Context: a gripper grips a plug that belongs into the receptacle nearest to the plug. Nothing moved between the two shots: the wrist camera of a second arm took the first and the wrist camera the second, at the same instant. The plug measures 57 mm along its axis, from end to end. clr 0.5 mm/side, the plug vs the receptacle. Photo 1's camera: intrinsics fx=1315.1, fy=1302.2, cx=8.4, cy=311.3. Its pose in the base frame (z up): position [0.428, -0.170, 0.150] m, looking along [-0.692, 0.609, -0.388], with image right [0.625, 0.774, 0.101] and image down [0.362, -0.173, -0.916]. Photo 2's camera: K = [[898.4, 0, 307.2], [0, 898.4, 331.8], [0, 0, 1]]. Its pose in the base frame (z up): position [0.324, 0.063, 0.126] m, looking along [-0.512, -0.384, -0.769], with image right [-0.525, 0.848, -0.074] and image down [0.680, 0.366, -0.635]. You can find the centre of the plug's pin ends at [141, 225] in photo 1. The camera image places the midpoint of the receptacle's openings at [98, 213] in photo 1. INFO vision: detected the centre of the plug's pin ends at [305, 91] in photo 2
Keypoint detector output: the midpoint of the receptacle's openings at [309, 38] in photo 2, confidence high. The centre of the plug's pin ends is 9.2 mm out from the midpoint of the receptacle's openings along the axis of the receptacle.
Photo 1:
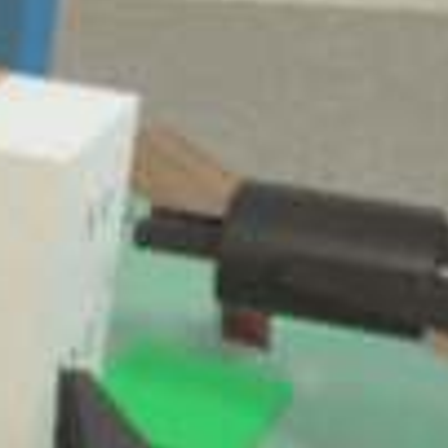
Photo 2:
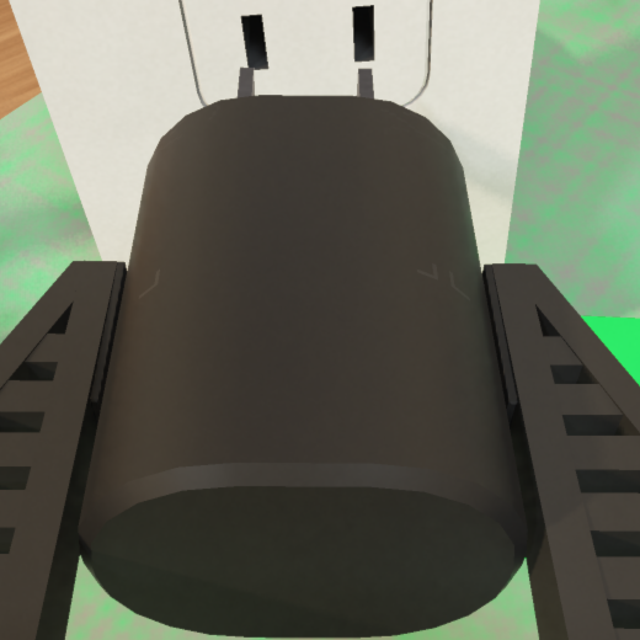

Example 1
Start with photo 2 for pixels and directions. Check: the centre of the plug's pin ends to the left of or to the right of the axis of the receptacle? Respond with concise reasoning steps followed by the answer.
Leading end at [305, 91], receptacle at [309, 38]
Gap along the axis ≈ 9.2 mm
Pushed straight in, it lands at [304, 43]
Its miss has a component of 5.5 px to the left
Scale that way ≈ 8.57 px/mm
Offset = 5.5 / 8.57 = 0.6 mm
=> Left

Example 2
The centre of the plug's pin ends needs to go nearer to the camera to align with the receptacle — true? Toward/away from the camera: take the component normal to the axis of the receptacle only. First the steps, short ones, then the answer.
Photo 2: leading end at [305, 91], receptacle at [309, 38]
Photo 1: leading end at [141, 225], receptacle at [98, 213]
Let g be the gap along the axis, d the offset away from photo 2's camera, and s the offset to the right in photo 2
s ≈ -0.6 mm
In photo 2 it looks 5.5 mm out along the axis: 0.53 g + 0.85 d = 5.5
In photo 1 it looks 9.0 mm out along the axis: 0.98 g + 0.06 d + 0.19 s = 9.0
Solving: g = 9.3 mm, d = 0.7 mm
=> Yes

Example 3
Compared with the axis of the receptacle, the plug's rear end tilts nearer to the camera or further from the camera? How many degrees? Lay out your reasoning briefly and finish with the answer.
If it were straight, the plug would be seen about 35° from end-on
It's seen about 34° from end-on
Its rear end leans 35 - 34 = 1° nearer to the camera, so its leading end points further from the camera
=> Nearer, 1°

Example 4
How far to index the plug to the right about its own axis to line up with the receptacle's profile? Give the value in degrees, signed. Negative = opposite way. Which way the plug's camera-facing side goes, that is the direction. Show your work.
Across its leading end, its midline runs from [241, 90] to [370, 91]
Matched to the receptacle, that would run from [241, 95] to [370, 87]
So it's rolled about 5° to the right
=> -5

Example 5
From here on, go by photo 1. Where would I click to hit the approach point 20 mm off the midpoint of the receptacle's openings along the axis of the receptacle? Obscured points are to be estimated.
[195, 231]

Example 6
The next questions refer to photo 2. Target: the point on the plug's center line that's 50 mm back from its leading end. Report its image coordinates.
[303, 480]

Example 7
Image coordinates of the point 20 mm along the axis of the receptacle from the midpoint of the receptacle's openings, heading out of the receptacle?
[314, 148]

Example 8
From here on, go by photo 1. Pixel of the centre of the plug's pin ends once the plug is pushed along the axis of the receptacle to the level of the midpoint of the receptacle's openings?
[97, 216]

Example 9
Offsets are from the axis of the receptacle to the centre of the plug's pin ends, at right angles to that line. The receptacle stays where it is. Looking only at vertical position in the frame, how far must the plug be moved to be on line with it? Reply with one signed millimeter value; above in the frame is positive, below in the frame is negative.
+0.8 mm

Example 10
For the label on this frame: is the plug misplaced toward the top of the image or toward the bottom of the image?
Bottom

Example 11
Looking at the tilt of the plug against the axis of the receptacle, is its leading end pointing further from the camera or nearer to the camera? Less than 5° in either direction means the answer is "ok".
ok

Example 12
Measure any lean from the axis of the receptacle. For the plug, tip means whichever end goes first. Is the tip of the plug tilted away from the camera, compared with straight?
Yes
